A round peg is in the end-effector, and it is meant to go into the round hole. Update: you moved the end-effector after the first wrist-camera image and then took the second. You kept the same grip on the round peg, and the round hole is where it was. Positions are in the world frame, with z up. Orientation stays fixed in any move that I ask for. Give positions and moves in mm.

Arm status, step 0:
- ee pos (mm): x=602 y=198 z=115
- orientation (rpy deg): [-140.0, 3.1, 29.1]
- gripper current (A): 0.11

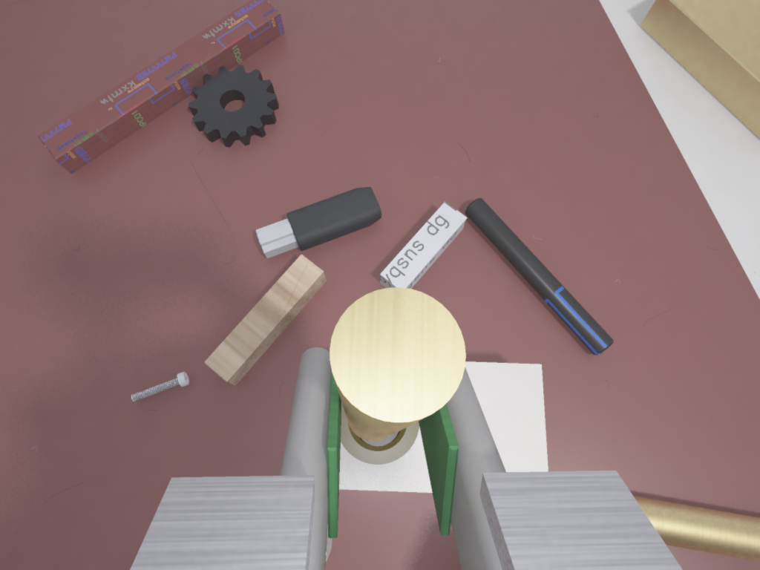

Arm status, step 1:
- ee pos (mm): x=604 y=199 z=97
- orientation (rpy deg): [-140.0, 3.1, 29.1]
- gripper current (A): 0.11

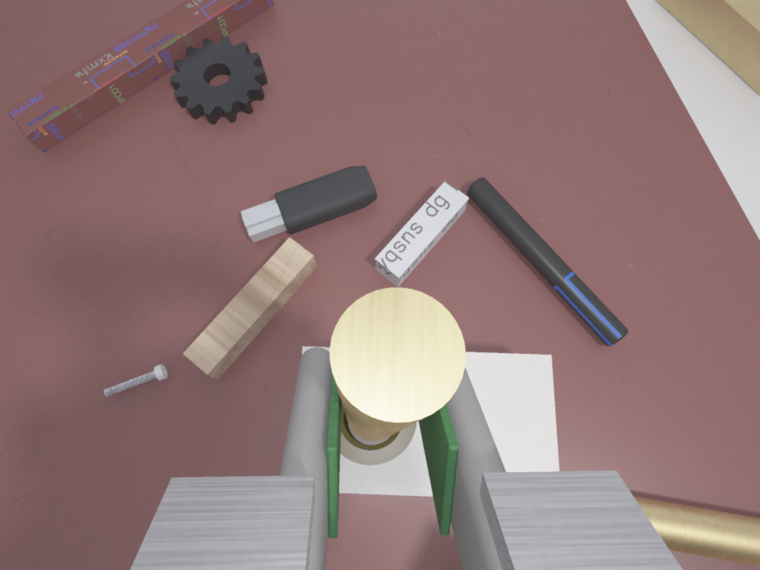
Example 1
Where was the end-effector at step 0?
x=602 y=198 z=115
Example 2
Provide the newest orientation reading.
[-140.0, 3.1, 29.1]
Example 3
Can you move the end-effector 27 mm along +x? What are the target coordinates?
x=631 y=199 z=97
